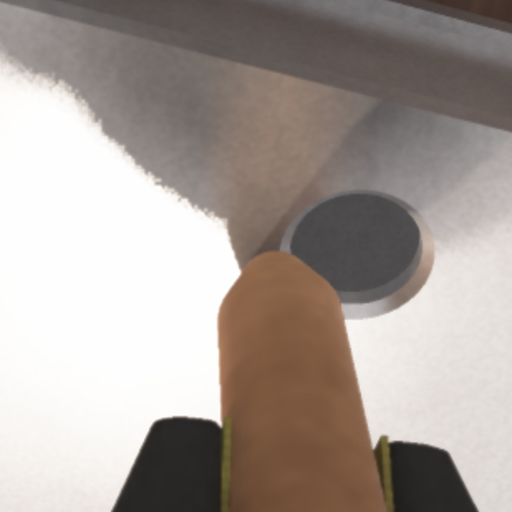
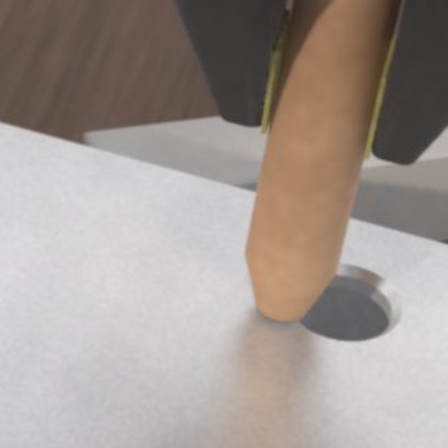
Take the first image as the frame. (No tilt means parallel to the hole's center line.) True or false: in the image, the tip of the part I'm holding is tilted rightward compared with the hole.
False
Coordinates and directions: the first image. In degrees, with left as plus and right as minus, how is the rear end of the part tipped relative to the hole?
-3°
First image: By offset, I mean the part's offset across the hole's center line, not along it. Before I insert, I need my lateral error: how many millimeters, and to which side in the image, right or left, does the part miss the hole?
9 mm, left
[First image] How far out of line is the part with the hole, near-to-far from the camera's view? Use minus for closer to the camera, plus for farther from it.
+2 mm
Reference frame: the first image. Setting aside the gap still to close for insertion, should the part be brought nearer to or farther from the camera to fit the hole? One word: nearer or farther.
nearer
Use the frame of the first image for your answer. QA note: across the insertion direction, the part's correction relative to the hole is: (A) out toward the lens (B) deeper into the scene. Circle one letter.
A
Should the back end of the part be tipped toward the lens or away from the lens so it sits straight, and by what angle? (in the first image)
Away from the lens, 4°
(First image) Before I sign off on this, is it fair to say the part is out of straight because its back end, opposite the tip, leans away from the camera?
No
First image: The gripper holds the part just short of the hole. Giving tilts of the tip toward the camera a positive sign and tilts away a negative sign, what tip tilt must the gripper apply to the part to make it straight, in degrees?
+4°
